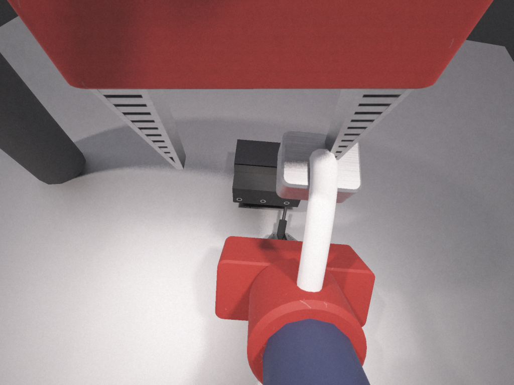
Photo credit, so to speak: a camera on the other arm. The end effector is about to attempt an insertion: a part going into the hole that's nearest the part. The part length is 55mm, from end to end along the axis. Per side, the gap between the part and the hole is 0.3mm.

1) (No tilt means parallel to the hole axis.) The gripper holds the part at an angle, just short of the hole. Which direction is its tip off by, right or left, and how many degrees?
Right, 10 degrees

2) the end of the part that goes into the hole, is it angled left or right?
right

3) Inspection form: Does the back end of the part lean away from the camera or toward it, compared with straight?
The back end leans 6° away from the camera.
